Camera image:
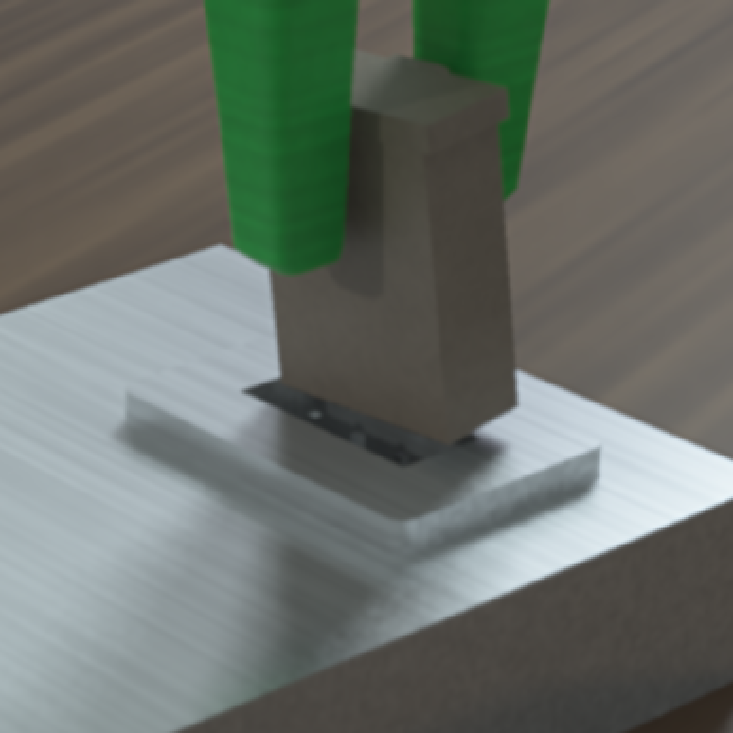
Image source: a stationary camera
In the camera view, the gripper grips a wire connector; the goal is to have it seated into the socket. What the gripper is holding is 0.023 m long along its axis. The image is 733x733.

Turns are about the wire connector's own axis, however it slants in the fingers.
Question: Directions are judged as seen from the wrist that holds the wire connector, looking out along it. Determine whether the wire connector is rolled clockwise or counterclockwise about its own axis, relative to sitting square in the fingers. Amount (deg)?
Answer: 1.6 degrees counterclockwise
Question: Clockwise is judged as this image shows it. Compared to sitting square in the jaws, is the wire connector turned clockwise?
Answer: No
